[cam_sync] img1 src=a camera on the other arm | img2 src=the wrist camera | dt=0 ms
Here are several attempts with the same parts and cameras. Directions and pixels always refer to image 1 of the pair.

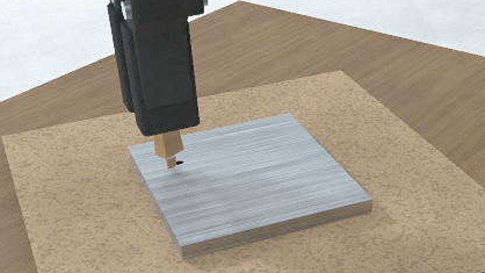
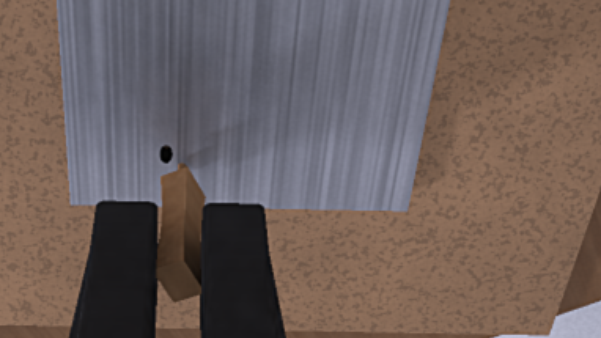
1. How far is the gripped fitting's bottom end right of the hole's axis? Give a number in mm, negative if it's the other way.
-1.9
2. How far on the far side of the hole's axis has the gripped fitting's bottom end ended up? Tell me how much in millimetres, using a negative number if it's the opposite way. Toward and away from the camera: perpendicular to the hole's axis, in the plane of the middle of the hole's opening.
-3.9
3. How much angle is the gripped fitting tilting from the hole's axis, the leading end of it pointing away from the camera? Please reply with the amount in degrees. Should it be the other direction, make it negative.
-1
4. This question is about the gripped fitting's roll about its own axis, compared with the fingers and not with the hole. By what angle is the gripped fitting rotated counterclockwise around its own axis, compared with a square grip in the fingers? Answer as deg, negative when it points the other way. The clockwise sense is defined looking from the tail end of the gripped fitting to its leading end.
27
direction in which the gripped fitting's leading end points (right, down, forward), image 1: [0.07, 0.81, 0.58]
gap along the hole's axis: 1.1 mm

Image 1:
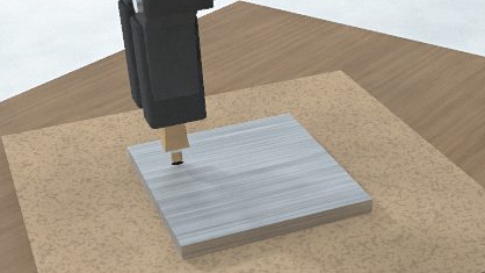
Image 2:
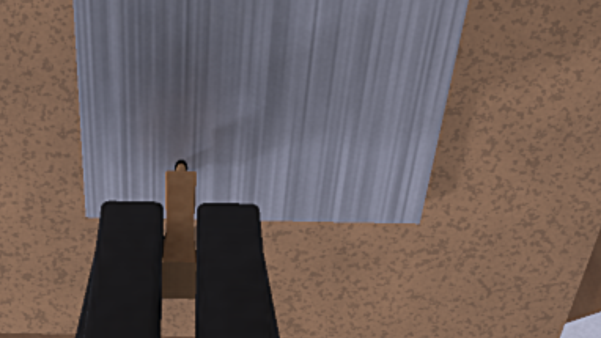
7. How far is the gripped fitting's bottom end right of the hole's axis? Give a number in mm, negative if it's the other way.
0.0
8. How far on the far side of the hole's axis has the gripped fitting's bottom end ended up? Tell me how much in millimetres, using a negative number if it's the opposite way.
0.0
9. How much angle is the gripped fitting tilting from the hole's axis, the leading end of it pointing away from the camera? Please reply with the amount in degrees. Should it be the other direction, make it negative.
0
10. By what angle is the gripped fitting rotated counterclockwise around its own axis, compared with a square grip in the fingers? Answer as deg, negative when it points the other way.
0
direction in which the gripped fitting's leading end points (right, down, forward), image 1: [0.03, 0.81, 0.58]
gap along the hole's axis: 1.0 mm

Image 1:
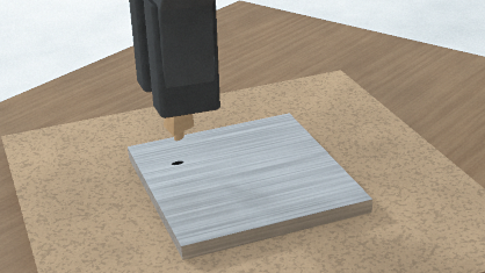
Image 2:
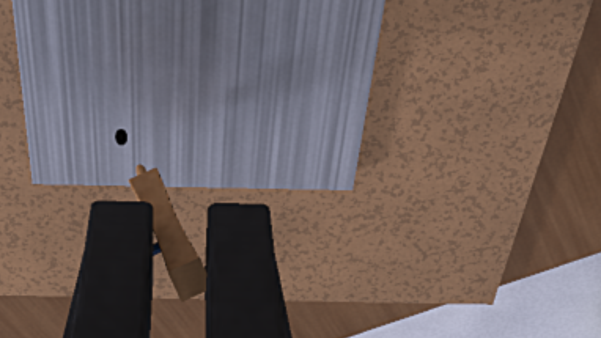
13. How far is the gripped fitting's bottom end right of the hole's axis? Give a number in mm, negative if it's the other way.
1.4
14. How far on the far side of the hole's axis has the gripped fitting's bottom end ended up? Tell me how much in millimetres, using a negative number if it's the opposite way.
-4.2
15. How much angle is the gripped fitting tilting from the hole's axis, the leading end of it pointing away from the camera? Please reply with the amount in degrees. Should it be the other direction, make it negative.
18
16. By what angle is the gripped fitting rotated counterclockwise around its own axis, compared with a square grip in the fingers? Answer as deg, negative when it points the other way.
18
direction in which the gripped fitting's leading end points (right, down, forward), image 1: [-0.09, 0.60, 0.79]
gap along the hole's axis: 11.0 mm

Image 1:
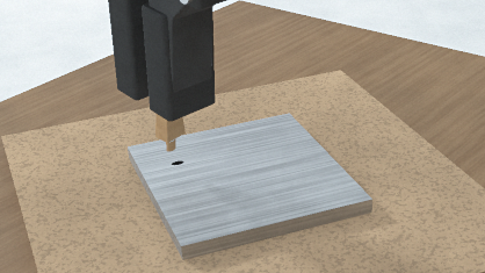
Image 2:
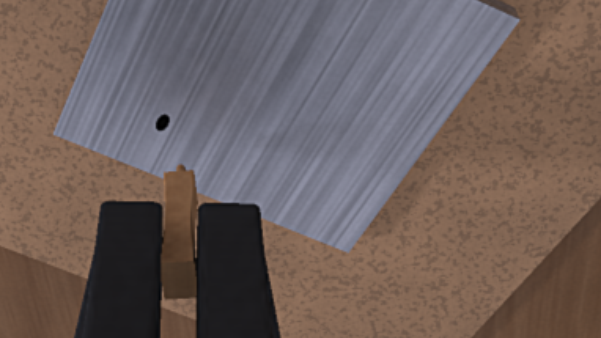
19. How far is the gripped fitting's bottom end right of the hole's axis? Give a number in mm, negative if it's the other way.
-1.4
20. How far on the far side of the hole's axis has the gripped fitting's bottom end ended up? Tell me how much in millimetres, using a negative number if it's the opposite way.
-6.5
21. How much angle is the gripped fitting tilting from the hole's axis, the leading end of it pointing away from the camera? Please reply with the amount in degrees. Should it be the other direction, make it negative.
5
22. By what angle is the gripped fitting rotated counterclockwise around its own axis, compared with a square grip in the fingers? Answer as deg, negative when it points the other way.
7
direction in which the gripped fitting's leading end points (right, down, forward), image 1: [-0.03, 0.77, 0.64]
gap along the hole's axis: 8.6 mm

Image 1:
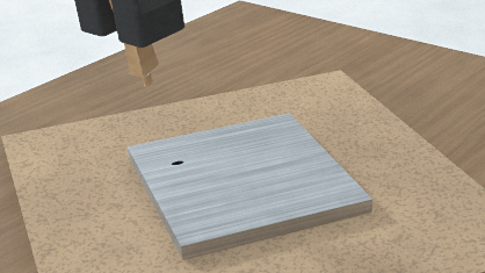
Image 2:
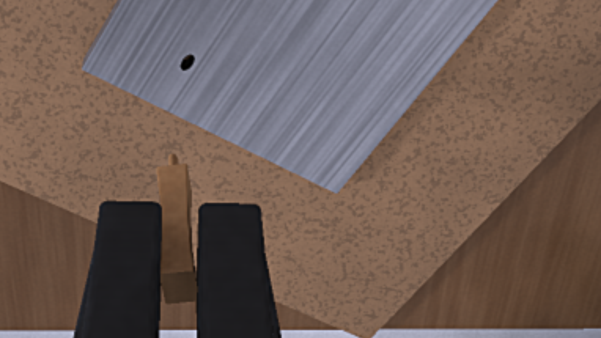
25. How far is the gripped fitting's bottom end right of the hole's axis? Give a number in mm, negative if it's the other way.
-5.8
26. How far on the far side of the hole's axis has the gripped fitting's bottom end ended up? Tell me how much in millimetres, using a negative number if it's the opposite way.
-1.2
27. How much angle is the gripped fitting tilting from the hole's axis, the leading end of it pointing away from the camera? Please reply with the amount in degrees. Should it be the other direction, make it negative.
9
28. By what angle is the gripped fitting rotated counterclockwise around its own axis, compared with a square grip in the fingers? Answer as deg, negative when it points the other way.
8
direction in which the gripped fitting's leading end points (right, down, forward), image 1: [0.12, 0.70, 0.71]
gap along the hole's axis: 28.8 mm
